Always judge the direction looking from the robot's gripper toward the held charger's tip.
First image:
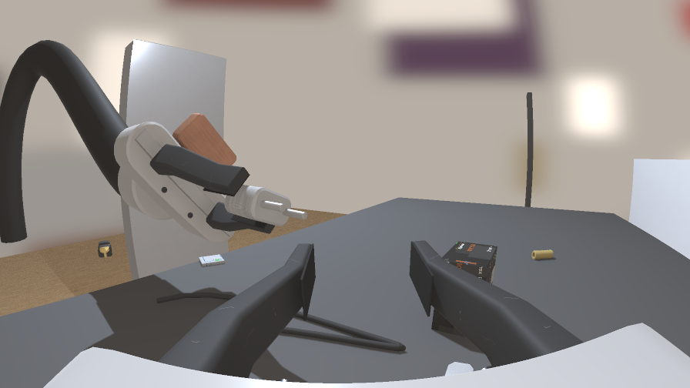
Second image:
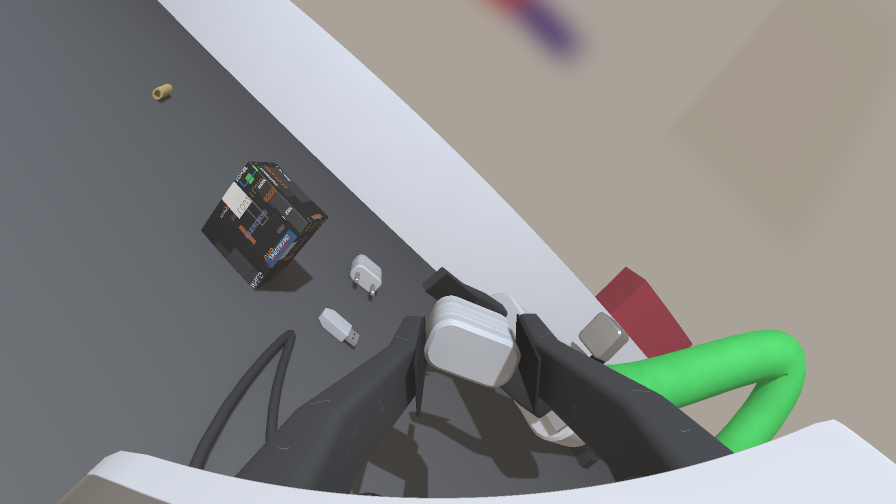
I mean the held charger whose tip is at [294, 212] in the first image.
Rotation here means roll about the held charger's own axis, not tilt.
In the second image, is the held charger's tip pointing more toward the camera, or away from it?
Away

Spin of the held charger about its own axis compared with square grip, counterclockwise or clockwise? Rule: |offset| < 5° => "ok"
Clockwise

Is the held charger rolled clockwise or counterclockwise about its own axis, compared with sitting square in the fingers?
Clockwise
